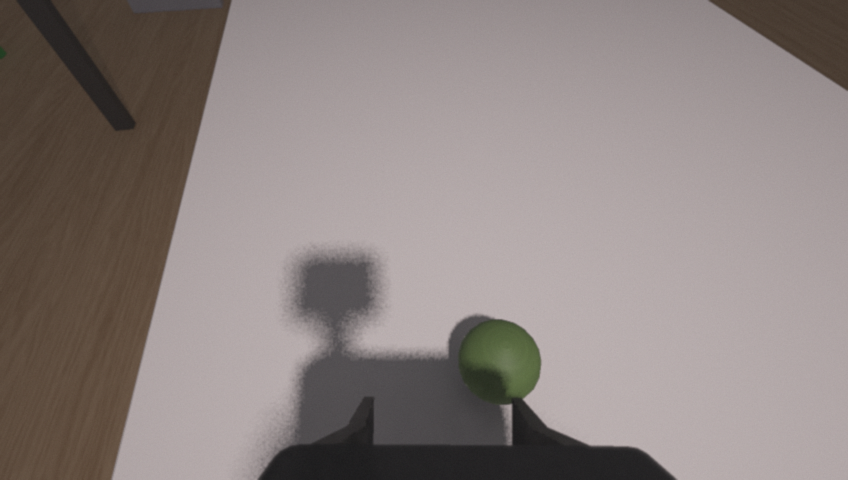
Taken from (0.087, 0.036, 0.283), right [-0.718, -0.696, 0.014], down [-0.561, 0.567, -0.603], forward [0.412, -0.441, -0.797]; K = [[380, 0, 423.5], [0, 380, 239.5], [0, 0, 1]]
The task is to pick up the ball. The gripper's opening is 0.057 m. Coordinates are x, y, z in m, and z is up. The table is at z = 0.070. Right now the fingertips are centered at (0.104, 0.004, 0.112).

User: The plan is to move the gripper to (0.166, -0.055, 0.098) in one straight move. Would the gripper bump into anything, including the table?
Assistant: Yes

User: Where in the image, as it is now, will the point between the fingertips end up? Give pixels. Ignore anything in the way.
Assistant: (431, 266)

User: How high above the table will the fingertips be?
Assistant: 0.028 m
